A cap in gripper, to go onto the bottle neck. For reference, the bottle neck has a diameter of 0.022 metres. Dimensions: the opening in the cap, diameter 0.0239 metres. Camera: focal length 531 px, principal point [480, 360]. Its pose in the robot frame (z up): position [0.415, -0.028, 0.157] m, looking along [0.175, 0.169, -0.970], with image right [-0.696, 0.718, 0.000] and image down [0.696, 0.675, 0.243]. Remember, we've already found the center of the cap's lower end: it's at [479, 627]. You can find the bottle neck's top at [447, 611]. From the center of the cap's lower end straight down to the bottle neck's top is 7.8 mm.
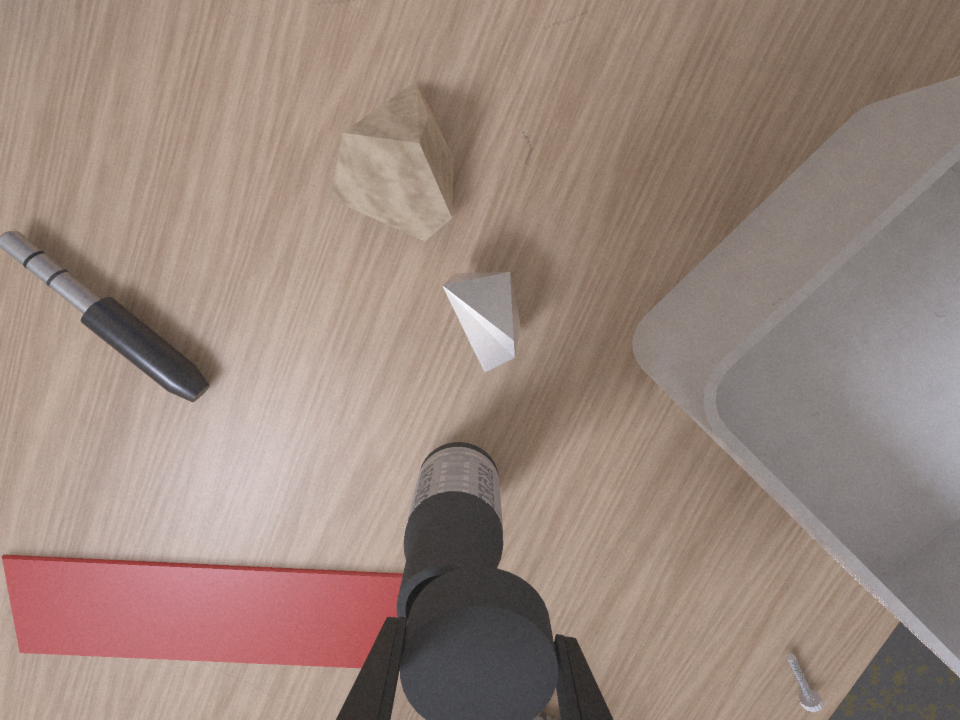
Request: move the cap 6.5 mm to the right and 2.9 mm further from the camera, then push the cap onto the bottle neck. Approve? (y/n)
No. That move goes the wrong way. Move the cap 6.5 mm to the left and 2.9 mm further from the camera. Then push it straight on.
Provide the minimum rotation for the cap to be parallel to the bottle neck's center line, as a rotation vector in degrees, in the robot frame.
[0, 0, 0]
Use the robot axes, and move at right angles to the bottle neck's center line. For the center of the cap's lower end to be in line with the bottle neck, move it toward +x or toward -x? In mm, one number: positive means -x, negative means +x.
-6.5
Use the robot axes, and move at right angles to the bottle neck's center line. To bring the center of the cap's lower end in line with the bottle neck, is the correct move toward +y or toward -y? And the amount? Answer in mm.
2.9 mm -y
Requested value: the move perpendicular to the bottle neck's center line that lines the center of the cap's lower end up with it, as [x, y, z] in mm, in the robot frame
[6.5, -2.9, 0.0]
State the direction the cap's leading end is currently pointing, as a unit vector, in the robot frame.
[0.00, 0.00, -1.00]
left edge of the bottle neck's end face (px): [398, 609]
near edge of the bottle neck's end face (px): [449, 567]
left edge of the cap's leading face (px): [408, 624]
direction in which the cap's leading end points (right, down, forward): [0.00, -0.24, 0.97]
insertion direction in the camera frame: [0.00, -0.24, 0.97]
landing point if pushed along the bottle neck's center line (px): [479, 600]
